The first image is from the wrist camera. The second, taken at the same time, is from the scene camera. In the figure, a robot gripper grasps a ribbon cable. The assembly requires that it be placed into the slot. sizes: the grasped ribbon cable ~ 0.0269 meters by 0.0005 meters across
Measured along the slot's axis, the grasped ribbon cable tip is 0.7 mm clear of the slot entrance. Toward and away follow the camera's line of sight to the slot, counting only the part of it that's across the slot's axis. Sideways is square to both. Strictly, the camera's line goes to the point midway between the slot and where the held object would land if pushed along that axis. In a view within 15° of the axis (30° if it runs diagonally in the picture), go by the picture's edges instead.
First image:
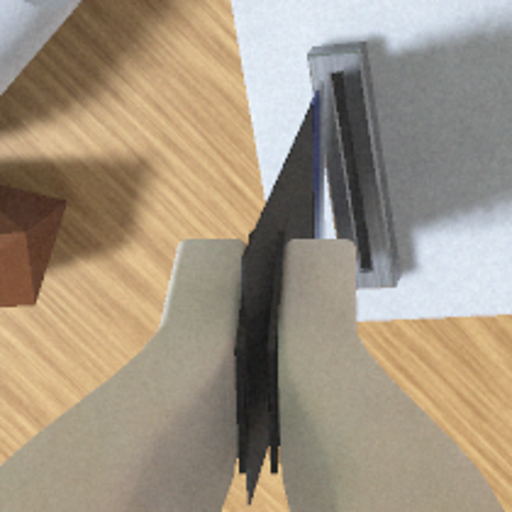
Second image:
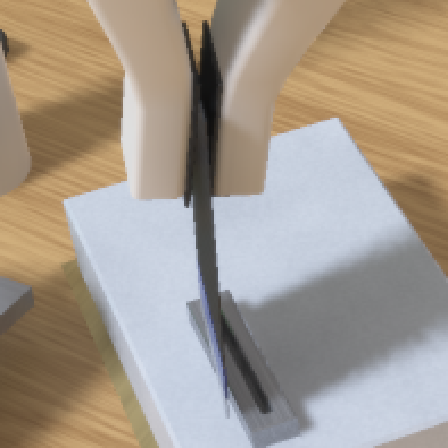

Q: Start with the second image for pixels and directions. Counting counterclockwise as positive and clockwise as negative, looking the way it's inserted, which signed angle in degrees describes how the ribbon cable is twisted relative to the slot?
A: -9°
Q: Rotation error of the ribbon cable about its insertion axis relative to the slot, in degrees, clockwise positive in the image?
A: +9
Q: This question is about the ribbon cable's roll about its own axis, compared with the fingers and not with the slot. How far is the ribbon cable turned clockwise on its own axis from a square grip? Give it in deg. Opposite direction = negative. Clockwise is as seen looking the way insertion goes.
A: 0
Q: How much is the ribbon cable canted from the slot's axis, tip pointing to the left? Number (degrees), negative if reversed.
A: 5
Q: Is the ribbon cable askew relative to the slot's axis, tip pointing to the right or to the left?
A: left
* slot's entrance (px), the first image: (351, 173)
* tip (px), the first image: (322, 176)
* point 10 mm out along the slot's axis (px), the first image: (335, 201)
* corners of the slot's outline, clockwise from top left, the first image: (330, 74), (341, 73), (372, 270), (361, 270)
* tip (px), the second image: (214, 360)
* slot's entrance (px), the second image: (239, 356)
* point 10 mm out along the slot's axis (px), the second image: (229, 307)
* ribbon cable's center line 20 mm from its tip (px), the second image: (206, 259)
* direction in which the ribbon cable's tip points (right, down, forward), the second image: [-0.01, 0.80, 0.60]
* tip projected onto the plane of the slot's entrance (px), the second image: (215, 363)
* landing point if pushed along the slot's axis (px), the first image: (323, 174)
